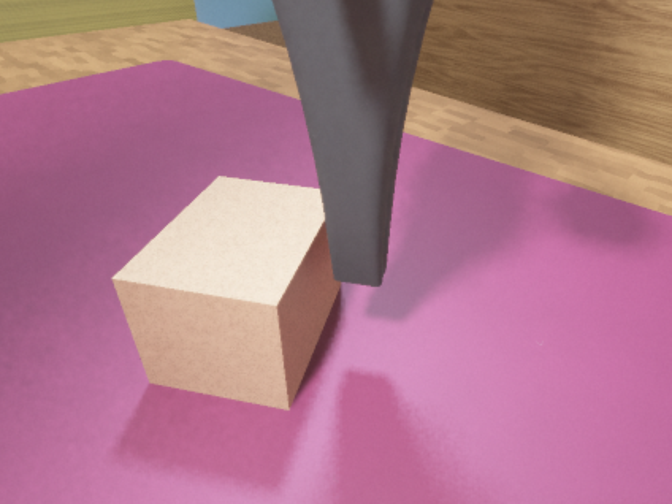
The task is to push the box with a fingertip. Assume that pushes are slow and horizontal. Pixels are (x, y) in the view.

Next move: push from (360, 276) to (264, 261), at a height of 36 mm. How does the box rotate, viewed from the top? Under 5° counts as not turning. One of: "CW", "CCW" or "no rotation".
no rotation

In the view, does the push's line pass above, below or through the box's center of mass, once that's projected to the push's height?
Through it
